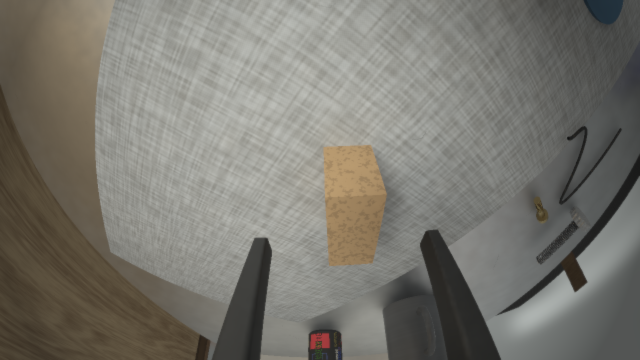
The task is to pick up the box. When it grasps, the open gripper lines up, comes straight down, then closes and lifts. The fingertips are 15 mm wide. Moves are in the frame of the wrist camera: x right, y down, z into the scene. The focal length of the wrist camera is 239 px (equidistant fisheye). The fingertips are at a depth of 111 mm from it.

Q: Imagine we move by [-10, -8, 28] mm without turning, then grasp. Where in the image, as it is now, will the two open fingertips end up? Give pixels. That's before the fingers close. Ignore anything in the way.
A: [263, 218] and [389, 214]

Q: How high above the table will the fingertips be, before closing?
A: 27 mm

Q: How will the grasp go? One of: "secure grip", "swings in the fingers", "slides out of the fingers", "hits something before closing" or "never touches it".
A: secure grip

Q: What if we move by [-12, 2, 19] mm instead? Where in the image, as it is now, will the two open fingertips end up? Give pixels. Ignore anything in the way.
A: [257, 238] and [390, 234]

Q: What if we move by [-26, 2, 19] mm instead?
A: [234, 237] and [366, 235]

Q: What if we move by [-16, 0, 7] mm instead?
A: [243, 239] and [389, 236]

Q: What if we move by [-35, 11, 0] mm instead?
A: [208, 260] and [355, 261]
